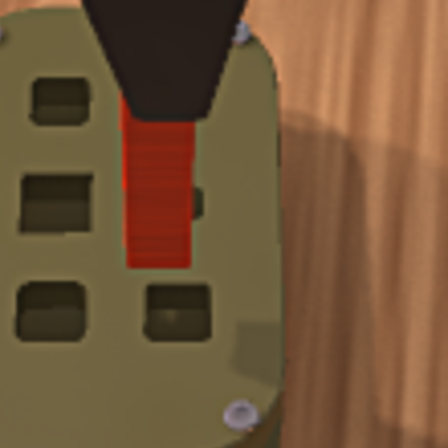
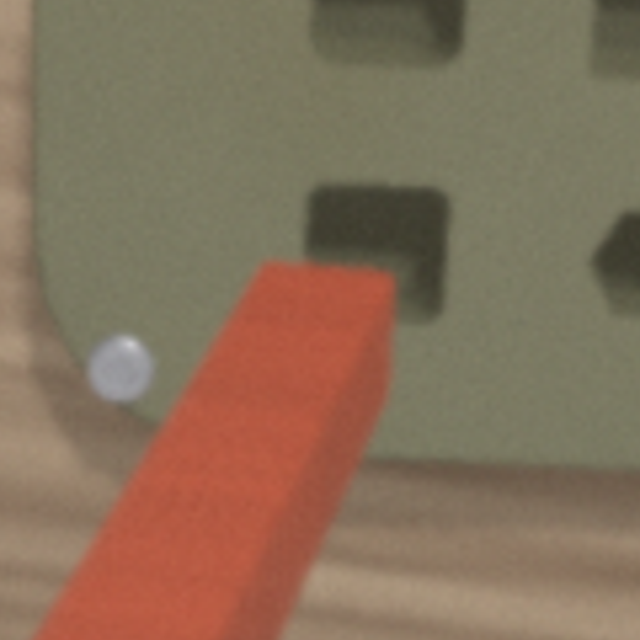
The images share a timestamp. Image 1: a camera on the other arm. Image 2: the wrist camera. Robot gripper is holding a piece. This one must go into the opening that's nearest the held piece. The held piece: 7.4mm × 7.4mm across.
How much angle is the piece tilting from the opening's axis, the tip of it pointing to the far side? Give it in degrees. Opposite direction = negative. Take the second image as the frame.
-1
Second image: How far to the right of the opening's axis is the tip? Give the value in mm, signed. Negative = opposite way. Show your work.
Tip at (323, 333), opening at (375, 254)
Gap along the axis ≈ 20.2 mm
Pushed straight in, it lands at (330, 219)
Its miss has a component of 46.4 px left
Scale that way ≈ 17.09 px/mm
Offset = 46.4 / 17.09 = 2.7 mm
So: -2.7
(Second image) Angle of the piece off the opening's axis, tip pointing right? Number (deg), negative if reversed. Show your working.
Tip at (323, 333)
30 mm back along its center line: (205, 559)
If it were straight, that would be at (310, 555)
The difference has a component of 105.6 px left
At about 22.48 px/mm, that's 105.6 / 22.48 = 4.7 mm
Its tail end leans asin(4.7 / 30) = 9° that way, so its tip points right
So: 9
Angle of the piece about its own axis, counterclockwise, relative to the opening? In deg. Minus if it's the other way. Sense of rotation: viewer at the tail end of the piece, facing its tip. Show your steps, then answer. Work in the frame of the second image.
Across its tip, its midline runs from (255, 326) to (392, 339)
Matched to the opening, that would run from (255, 326) to (392, 339)
So it's rolled about 0°
So: 0
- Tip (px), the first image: (158, 239)
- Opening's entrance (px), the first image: (178, 311)
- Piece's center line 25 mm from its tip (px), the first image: (158, 139)
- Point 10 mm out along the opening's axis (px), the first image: (177, 267)
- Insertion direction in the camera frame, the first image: [0.01, 0.55, 0.84]
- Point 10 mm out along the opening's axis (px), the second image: (374, 309)
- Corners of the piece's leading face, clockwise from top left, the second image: (257, 260), (396, 272), (389, 405), (253, 391)
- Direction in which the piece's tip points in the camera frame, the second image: [0.22, -0.44, 0.87]
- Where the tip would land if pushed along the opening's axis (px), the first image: (161, 331)
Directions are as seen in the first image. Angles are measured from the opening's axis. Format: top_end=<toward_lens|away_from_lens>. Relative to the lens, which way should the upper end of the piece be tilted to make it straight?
top_end=away_from_lens
